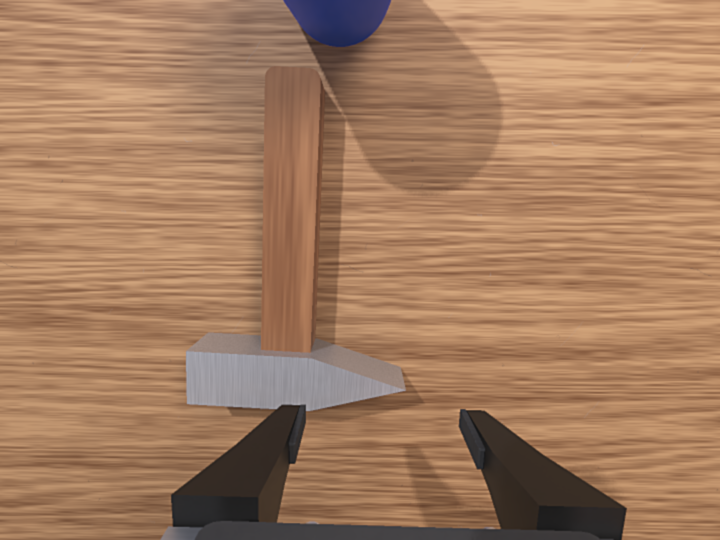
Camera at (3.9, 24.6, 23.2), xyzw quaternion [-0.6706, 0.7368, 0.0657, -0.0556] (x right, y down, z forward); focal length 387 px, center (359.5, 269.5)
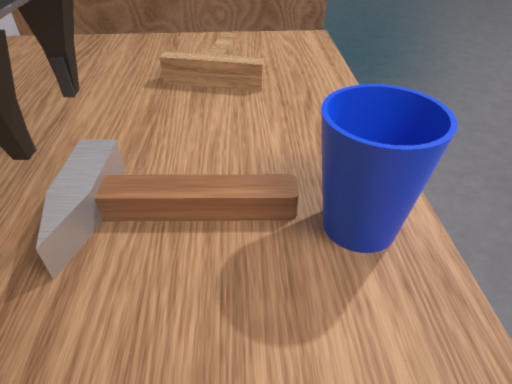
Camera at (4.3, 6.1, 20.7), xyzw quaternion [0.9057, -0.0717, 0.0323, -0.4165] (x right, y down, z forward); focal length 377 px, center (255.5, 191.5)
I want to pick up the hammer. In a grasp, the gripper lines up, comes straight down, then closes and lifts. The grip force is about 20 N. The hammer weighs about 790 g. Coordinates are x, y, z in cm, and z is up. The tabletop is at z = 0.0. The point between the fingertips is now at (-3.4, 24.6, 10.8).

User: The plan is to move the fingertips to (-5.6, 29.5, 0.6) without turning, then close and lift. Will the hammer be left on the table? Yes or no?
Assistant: Yes

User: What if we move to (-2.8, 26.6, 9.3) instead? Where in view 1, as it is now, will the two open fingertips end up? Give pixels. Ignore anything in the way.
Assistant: (256, 381) and (394, 385)

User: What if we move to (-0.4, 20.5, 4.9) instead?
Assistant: (400, 282) and (509, 285)

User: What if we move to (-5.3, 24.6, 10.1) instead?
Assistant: (315, 448) and (456, 452)

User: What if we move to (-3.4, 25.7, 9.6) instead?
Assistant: (279, 398) and (419, 402)
